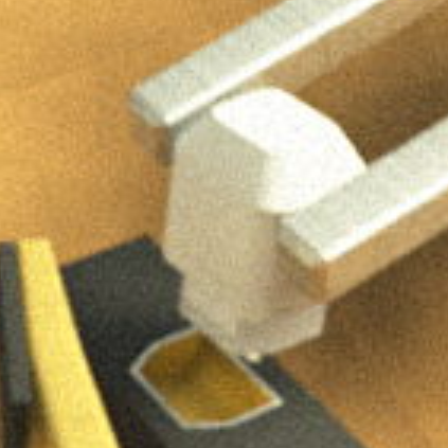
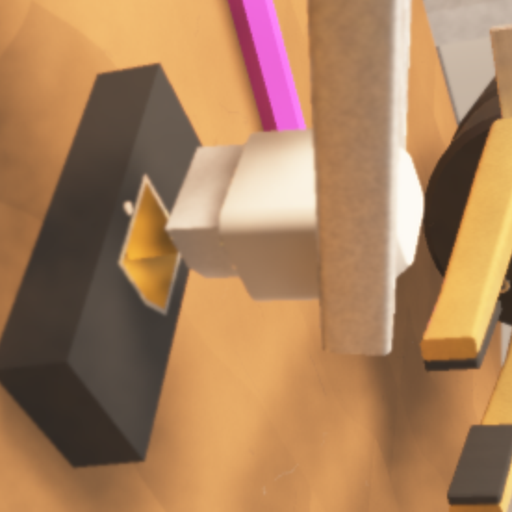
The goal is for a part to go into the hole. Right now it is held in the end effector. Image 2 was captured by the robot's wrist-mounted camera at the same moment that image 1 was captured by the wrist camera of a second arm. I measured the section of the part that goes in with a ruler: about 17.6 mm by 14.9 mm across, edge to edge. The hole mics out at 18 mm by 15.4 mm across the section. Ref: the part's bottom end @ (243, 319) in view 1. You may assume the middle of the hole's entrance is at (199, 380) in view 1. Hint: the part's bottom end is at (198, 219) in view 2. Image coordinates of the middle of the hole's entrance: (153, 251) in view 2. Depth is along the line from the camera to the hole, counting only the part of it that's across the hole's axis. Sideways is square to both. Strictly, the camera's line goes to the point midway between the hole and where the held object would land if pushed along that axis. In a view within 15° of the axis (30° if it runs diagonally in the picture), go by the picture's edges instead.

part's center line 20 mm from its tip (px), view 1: (260, 210)
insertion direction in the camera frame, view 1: [-0.03, 0.72, 0.70]
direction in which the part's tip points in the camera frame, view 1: [0.03, 0.78, 0.63]
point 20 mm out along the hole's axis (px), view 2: (266, 236)
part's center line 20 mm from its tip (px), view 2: (315, 213)
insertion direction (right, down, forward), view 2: [-0.96, 0.13, 0.23]
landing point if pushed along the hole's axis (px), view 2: (138, 227)
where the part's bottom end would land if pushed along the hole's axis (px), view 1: (229, 366)
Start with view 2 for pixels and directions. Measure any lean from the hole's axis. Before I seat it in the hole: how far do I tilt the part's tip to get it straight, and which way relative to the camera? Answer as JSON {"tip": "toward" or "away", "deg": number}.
{"tip": "toward", "deg": 4}
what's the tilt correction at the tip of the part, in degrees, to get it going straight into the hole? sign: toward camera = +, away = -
+4°
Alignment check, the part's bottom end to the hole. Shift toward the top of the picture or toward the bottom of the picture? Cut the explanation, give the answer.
down
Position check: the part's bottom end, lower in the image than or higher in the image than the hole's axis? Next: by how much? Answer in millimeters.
higher, 4.2 mm
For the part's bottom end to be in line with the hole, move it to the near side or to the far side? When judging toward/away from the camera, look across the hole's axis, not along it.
far side
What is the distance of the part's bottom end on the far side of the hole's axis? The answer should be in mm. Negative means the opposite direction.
-4.4
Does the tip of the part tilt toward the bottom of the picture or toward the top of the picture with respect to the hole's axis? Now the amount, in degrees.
up, 5°
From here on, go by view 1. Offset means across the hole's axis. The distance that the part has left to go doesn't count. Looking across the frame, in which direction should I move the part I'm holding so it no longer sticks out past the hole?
To the left.
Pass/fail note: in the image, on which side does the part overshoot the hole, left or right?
Right
